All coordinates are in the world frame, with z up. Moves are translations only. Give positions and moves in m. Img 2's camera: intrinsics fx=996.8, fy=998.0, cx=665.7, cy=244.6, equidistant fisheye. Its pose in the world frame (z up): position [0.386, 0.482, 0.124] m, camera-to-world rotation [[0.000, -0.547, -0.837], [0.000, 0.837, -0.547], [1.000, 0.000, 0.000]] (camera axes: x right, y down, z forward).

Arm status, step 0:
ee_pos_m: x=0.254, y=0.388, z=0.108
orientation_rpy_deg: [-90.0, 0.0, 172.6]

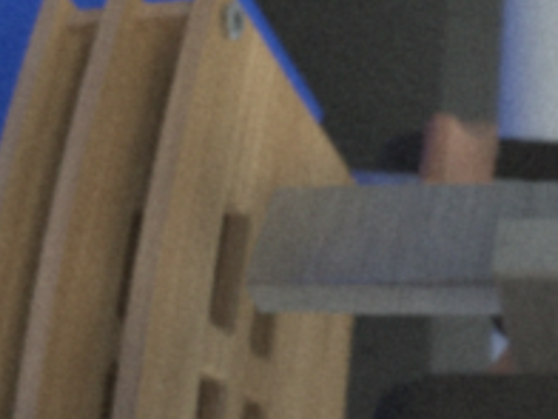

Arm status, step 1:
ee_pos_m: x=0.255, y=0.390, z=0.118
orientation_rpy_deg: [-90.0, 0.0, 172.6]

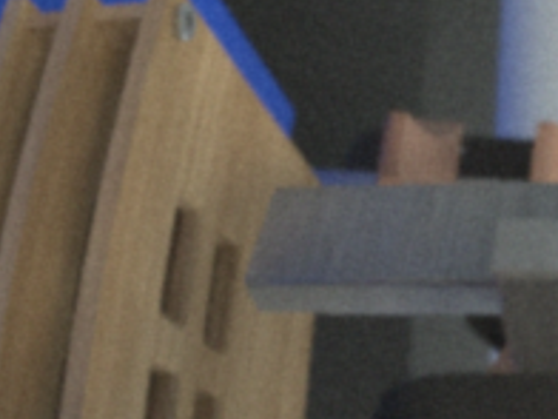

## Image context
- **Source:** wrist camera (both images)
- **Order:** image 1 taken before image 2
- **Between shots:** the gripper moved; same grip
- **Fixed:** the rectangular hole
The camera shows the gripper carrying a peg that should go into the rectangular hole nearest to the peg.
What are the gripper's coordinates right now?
x=0.255, y=0.390, z=0.118
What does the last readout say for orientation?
[-90.0, 0.0, 172.6]
